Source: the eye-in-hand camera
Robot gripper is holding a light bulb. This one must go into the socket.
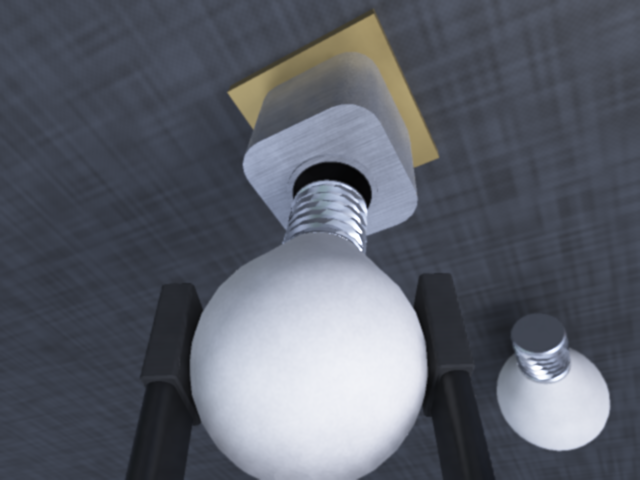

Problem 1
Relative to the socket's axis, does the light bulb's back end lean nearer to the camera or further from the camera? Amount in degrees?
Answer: further, 1 deg

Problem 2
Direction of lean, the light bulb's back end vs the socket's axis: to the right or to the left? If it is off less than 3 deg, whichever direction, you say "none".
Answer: none

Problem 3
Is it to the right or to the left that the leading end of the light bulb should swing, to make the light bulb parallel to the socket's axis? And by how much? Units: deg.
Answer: left, 2 deg

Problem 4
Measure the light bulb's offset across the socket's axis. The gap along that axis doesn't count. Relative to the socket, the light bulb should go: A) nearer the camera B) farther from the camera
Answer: A

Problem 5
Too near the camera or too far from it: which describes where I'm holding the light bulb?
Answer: Too far from it.
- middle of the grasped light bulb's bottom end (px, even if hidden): [329, 209]
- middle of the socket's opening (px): [332, 195]
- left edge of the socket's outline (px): [292, 191]
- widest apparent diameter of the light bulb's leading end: 70 px
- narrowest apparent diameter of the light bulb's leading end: 54 px
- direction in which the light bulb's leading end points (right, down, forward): [0.10, -0.67, 0.73]
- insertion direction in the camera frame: [0.07, -0.67, 0.74]
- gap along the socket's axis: 0.7 cm
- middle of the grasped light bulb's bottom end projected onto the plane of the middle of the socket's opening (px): [330, 197]
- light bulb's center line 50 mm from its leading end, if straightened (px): [319, 329]
